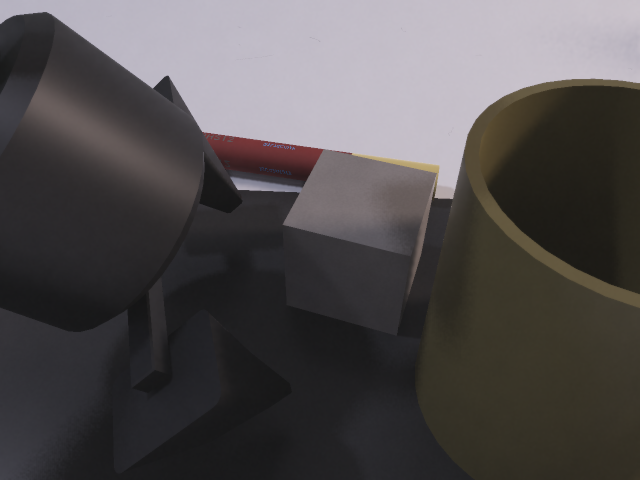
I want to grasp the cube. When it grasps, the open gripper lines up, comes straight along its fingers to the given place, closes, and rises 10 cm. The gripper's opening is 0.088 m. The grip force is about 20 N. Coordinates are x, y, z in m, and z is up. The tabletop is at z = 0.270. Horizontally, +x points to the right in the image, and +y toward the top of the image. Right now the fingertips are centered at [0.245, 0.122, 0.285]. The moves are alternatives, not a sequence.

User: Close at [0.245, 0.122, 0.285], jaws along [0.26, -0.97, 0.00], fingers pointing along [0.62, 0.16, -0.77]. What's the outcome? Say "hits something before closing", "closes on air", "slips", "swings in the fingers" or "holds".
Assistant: closes on air

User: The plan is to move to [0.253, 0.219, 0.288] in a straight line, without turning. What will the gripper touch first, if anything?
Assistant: The marker
